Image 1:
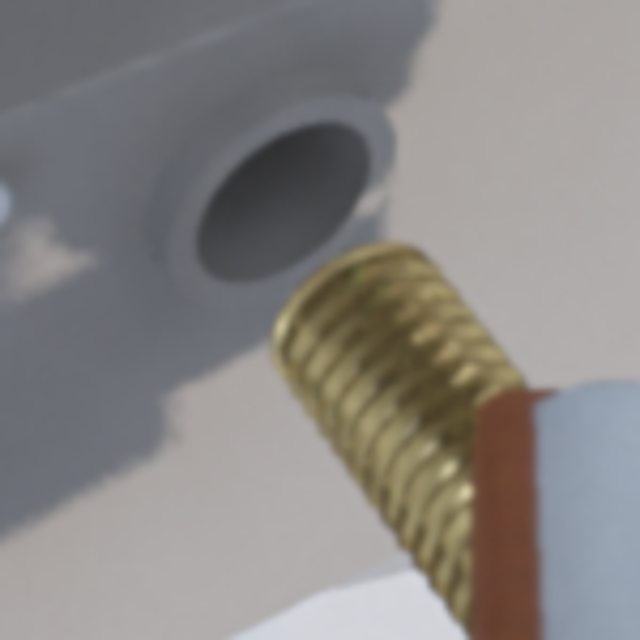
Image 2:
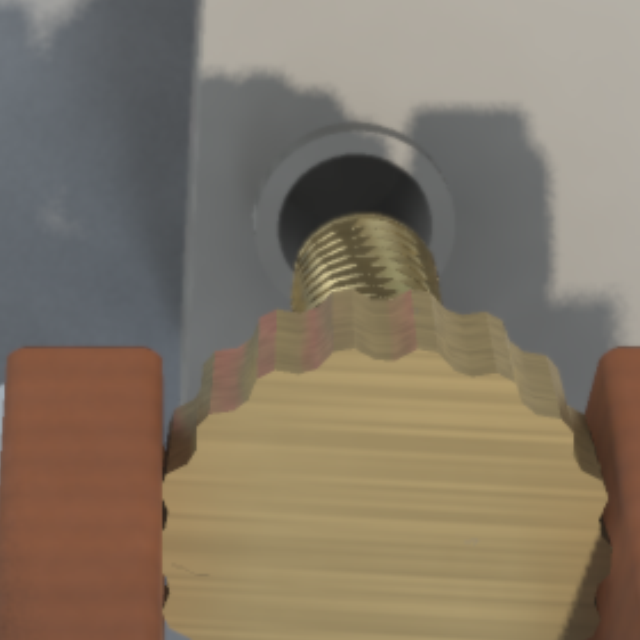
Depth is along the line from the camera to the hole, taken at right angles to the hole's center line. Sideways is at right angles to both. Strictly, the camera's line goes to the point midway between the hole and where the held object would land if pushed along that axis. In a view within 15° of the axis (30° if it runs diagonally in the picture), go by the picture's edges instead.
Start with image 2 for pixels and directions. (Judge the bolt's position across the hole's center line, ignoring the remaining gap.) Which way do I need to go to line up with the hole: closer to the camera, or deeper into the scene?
Closer to the camera.
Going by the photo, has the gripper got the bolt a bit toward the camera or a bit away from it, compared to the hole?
A bit away from the camera, 1.2 mm.
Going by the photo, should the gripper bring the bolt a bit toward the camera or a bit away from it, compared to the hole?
A bit toward the camera, 1.2 mm.
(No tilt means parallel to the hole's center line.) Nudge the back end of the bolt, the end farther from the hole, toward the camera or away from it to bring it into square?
Toward the camera
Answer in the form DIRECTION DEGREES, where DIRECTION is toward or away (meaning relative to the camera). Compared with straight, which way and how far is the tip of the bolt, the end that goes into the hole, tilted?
toward 4
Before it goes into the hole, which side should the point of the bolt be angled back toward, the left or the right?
It should be angled back toward the left.
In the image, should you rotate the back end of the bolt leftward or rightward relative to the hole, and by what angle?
Rightward, 4°
